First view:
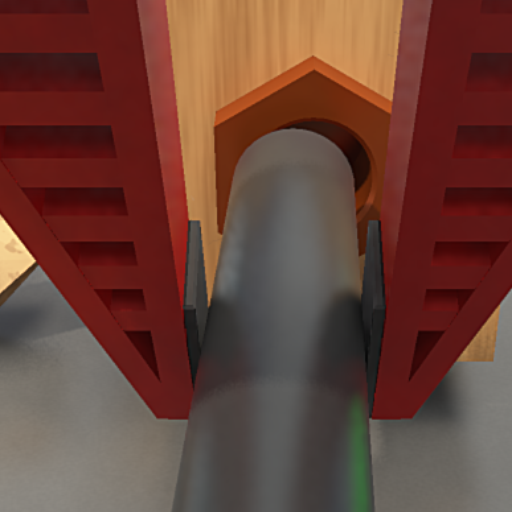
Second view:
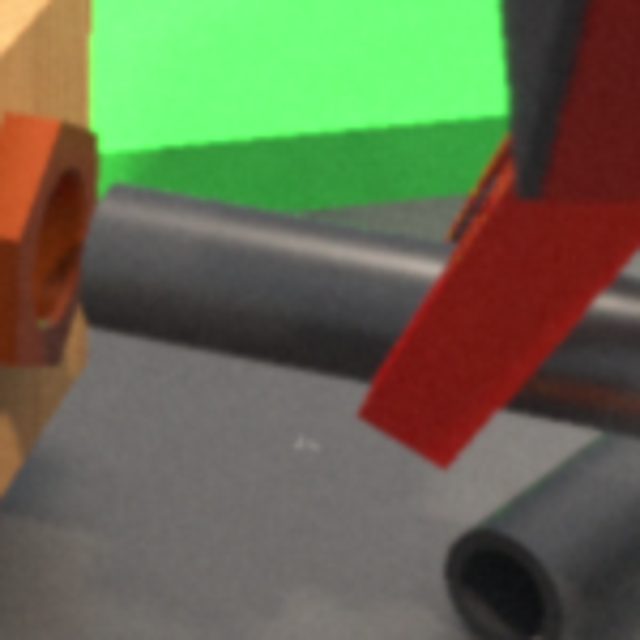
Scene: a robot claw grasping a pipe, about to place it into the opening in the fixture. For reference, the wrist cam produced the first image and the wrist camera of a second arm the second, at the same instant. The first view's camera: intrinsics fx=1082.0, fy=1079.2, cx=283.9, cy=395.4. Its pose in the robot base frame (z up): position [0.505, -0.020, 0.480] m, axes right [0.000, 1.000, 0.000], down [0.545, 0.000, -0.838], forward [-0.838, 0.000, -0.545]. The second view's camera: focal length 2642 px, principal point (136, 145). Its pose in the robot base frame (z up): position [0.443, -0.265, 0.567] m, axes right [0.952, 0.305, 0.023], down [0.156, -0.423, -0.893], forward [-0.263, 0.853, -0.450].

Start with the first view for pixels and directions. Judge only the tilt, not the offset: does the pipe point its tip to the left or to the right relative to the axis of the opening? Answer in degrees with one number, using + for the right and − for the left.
+2

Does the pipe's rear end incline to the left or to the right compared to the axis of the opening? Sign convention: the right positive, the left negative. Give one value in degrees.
-2

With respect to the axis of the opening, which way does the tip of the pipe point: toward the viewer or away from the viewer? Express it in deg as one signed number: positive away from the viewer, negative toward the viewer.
0

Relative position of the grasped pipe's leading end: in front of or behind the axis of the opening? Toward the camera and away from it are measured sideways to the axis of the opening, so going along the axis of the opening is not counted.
in front

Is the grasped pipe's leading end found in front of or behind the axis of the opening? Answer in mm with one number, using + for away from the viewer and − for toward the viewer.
-2

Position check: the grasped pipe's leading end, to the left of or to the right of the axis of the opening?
left

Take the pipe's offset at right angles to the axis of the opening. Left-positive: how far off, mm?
3 mm
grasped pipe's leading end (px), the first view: (293, 187)
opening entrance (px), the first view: (312, 181)
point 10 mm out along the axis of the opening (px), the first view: (314, 209)
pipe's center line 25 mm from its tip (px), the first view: (288, 268)
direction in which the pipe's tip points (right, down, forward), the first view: [0.03, -0.54, 0.84]
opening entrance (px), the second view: (60, 246)
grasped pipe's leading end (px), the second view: (105, 255)
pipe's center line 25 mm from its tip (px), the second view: (320, 296)
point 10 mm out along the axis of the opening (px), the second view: (143, 261)
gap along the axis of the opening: 6 mm
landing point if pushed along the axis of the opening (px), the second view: (52, 245)
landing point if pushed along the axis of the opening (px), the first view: (292, 170)
